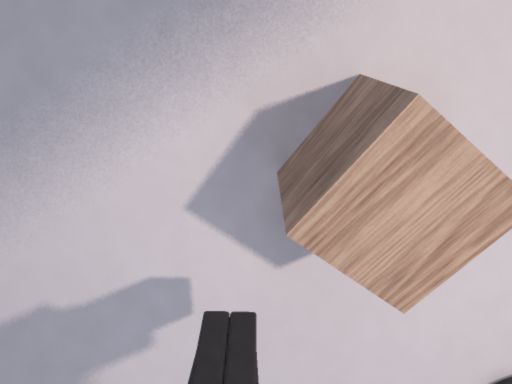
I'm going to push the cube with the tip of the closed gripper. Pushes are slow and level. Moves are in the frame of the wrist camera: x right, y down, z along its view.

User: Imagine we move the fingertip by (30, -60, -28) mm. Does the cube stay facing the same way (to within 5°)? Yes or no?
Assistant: No

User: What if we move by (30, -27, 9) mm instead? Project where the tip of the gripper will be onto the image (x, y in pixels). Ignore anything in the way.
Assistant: (302, 261)

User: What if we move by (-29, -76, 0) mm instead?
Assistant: (157, 141)

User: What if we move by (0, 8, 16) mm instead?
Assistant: (233, 334)
